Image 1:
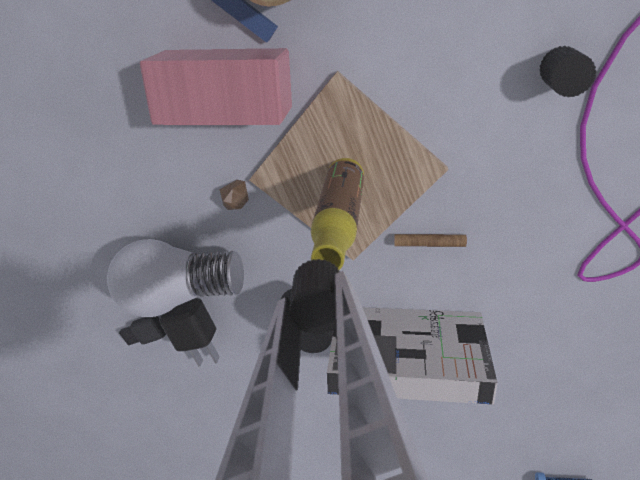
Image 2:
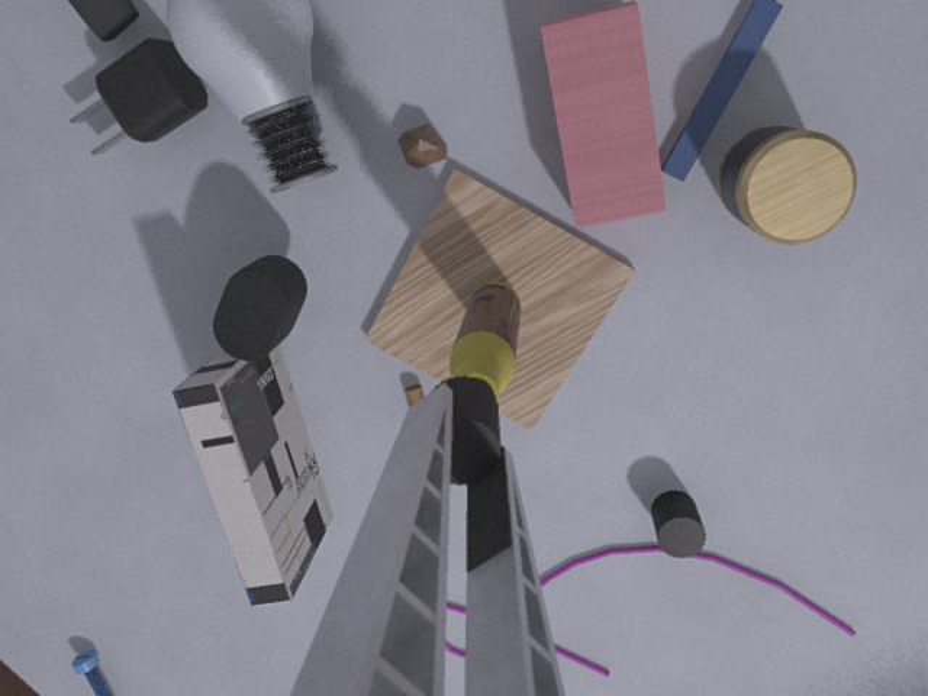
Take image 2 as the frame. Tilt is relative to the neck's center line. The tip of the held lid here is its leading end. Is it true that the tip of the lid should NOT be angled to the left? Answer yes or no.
yes
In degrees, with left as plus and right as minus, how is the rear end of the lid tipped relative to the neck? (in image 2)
-7°
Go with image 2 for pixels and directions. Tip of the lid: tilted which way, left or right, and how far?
7° to the left
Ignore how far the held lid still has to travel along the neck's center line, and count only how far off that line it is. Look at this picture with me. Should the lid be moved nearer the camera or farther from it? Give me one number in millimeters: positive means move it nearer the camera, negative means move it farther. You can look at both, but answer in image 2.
-1.3 mm
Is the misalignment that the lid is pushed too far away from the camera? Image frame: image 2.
No
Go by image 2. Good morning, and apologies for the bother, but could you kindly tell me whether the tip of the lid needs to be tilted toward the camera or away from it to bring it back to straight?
Away
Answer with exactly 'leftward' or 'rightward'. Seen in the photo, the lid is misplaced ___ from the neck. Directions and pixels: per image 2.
leftward
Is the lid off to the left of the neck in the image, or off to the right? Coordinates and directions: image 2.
It's off to the left.
